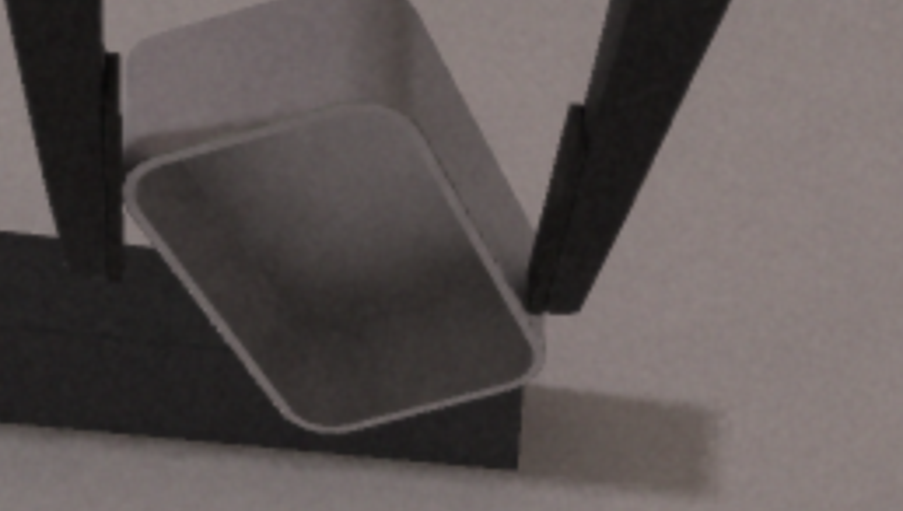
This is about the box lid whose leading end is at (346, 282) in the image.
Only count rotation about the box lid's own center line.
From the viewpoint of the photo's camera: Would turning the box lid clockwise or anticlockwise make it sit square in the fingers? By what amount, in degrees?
29.0° clockwise
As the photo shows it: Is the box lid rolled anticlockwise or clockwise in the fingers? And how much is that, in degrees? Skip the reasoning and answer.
29.0° anticlockwise
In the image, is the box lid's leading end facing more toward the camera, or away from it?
Toward
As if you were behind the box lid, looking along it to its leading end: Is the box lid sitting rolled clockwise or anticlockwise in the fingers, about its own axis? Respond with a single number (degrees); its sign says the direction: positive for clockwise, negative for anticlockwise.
+29.0
